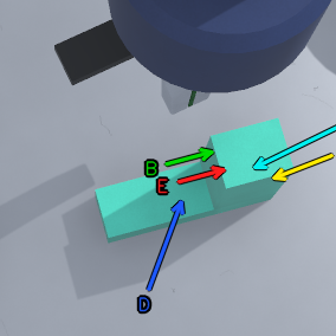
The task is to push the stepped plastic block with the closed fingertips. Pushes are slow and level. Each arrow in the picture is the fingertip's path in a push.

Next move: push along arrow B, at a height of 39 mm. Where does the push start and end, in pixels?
From (166, 164) to (211, 152)

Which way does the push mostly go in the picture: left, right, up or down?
right

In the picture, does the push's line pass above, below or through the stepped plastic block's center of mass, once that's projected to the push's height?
Above it

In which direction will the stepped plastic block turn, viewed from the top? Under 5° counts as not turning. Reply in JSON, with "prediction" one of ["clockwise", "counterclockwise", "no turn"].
{"prediction": "clockwise"}
